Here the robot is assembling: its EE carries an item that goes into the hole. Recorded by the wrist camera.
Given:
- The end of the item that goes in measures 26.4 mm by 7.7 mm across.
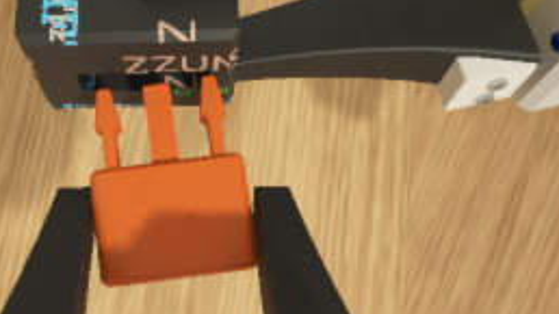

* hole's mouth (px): (144, 81)
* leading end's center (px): (156, 89)
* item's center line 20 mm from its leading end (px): (168, 184)
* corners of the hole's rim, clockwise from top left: (75, 73), (211, 70), (210, 88), (82, 91)
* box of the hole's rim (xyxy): [75, 70, 211, 91]
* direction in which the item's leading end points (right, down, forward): [-0.13, -0.97, 0.21]
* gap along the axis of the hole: 2 mm
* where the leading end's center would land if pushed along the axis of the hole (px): (156, 80)
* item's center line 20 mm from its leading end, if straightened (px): (155, 182)

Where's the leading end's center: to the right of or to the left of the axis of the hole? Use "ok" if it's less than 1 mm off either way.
right

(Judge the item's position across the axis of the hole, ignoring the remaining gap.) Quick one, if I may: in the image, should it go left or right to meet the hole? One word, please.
left

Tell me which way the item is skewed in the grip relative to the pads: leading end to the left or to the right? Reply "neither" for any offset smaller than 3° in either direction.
left

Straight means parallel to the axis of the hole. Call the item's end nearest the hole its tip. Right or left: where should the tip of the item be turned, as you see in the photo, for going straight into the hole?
right

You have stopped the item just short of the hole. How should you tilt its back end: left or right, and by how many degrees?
Left, 7°

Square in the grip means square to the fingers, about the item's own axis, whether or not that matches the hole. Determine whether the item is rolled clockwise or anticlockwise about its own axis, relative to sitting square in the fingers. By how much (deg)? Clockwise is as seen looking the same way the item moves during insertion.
anticlockwise, 1°

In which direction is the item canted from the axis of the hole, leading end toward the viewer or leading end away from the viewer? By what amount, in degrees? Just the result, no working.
toward, 7°
